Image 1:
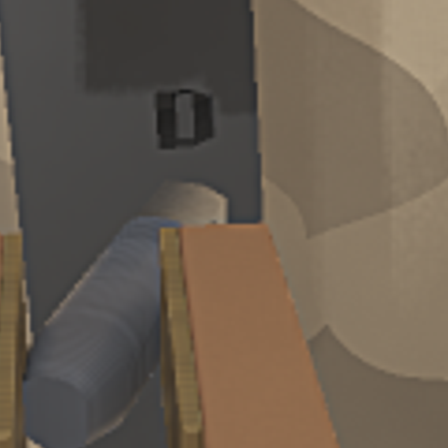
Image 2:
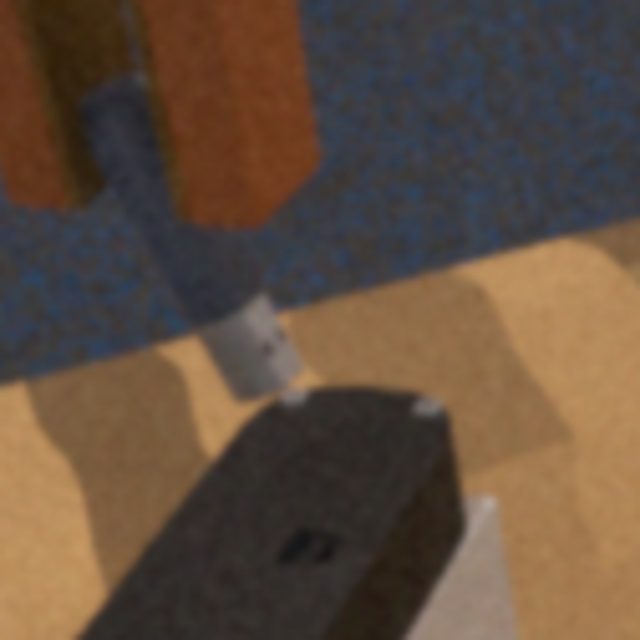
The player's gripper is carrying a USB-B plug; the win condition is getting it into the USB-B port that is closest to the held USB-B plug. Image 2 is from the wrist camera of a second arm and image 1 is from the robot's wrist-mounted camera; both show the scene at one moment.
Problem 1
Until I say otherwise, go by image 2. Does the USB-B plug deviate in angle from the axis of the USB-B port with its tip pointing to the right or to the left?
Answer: right
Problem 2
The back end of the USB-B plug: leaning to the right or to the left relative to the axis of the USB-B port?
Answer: left
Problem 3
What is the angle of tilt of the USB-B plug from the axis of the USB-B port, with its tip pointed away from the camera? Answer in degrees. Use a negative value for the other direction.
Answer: -16
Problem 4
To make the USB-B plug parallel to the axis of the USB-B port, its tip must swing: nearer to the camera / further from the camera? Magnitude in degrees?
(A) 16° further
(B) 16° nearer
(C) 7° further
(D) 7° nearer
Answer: A
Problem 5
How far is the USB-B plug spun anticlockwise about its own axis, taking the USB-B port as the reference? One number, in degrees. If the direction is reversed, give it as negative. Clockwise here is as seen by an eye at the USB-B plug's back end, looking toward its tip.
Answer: -3
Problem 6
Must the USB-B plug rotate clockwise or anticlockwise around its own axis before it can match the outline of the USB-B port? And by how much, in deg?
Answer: 3° anticlockwise
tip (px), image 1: (196, 215)
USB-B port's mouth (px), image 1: (185, 118)
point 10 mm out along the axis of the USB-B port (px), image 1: (191, 154)
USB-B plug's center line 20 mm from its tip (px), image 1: (138, 295)
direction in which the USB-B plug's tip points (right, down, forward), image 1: [0.35, -0.26, 0.90]
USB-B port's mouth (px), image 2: (311, 547)
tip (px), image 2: (273, 385)
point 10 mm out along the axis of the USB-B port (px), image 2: (298, 488)
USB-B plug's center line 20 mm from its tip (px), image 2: (199, 252)
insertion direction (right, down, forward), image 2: [0.05, 0.83, 0.55]
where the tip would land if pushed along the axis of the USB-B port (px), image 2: (308, 544)
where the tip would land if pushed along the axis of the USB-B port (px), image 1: (181, 115)
